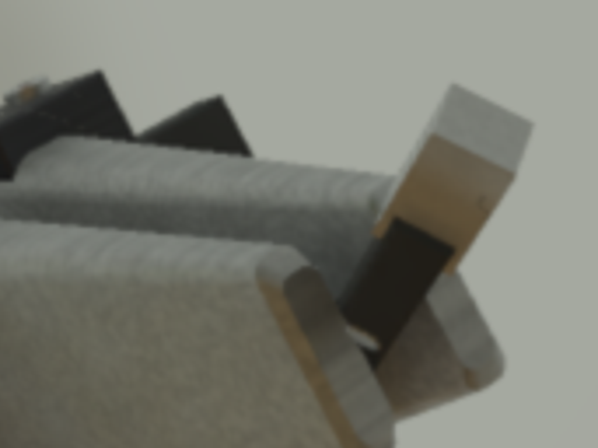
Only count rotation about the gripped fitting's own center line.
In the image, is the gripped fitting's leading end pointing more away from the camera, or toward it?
toward
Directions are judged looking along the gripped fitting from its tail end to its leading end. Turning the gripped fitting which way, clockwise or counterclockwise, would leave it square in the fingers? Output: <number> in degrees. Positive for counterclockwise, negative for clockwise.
23
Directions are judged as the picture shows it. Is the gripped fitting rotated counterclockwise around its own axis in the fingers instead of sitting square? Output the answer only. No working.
yes
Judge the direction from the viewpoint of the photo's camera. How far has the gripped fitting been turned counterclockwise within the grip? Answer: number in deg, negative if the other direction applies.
23
